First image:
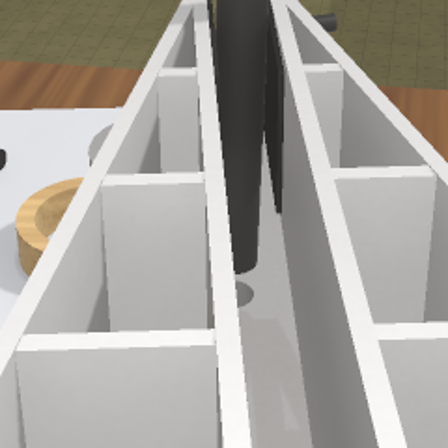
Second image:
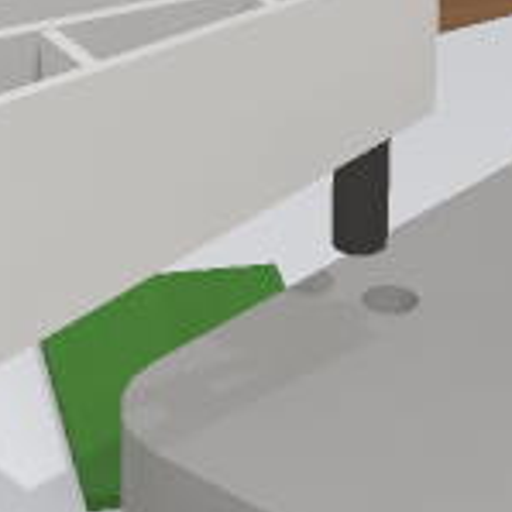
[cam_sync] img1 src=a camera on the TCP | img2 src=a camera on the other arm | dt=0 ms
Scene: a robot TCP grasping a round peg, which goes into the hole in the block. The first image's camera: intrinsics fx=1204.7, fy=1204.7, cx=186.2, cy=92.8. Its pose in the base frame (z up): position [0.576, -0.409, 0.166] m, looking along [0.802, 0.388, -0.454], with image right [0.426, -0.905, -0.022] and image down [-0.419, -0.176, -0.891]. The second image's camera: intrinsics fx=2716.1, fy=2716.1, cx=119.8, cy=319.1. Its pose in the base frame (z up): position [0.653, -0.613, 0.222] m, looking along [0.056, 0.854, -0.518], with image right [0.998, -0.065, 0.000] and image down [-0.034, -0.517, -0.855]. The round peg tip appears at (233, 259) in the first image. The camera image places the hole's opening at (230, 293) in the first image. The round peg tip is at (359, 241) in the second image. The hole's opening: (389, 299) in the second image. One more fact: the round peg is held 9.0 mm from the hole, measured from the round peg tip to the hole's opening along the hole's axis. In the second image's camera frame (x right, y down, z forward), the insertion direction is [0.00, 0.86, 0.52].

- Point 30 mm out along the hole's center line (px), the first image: (229, 99)
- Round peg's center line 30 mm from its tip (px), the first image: (240, 55)
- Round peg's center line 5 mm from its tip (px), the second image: (360, 202)
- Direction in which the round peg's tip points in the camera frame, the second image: [0.02, 0.83, 0.56]
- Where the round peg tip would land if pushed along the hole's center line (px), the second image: (355, 311)
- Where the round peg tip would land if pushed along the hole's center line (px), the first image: (234, 315)

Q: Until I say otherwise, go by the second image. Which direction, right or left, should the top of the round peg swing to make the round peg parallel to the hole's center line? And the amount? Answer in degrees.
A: Right, 1°

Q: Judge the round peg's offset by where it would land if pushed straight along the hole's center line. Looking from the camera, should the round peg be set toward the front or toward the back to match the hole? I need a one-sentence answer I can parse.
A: It should be set toward the back.

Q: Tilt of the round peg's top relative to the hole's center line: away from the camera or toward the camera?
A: Toward

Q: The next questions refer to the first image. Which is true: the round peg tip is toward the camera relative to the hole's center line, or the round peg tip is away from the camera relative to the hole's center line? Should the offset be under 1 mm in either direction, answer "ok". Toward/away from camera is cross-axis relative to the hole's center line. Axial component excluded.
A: Toward

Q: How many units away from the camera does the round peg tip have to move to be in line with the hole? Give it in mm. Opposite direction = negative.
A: 4.8
